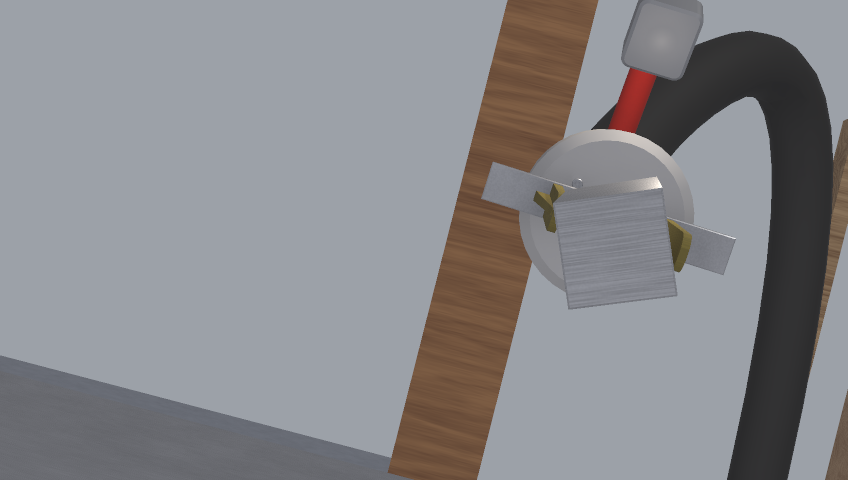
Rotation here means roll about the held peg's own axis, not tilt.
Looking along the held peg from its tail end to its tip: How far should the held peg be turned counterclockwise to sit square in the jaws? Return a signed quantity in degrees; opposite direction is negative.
26
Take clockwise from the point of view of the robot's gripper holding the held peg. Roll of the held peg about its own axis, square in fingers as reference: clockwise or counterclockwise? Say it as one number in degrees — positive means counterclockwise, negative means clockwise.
-26
